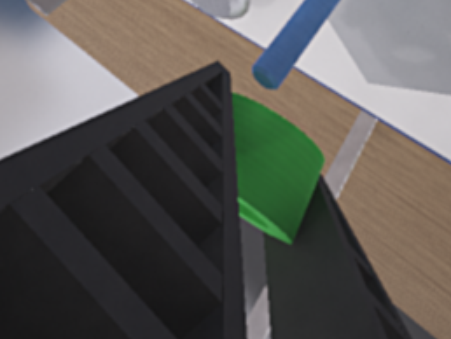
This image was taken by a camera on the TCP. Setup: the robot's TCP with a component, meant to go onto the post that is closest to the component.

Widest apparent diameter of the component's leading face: 128 px
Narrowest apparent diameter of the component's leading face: 32 px
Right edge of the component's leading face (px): (322, 163)
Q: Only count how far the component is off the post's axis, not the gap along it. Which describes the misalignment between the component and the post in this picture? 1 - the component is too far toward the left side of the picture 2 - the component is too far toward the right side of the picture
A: 2
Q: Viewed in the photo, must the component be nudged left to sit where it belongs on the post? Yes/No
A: Yes
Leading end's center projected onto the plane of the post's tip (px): (281, 106)
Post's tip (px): (262, 80)
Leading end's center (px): (267, 127)
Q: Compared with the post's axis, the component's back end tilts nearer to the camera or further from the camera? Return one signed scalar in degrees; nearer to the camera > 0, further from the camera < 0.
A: -5
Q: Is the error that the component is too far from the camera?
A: Yes
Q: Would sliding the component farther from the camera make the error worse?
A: Yes
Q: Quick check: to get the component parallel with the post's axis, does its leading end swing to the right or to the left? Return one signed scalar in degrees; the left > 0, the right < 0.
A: -8
